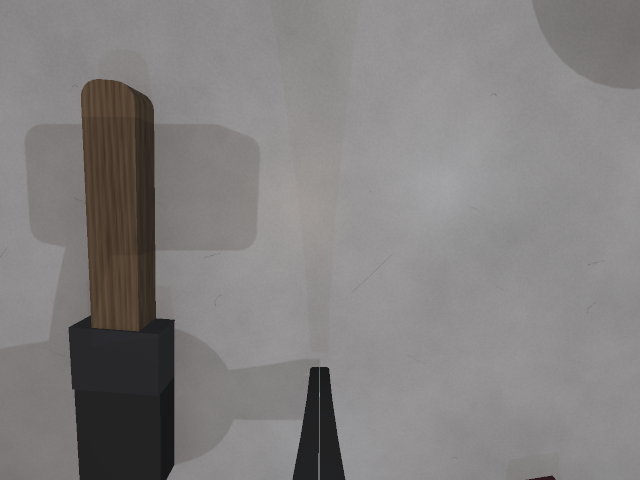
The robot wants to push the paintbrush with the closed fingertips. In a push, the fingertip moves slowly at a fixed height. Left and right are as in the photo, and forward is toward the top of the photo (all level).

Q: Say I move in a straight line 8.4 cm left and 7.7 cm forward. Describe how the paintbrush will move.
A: It slides, and turns counterclockwise by about 15° (seen from above).

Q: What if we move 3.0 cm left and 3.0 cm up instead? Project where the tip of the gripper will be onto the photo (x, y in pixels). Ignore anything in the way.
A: [224, 427]

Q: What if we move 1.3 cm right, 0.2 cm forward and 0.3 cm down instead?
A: [349, 363]
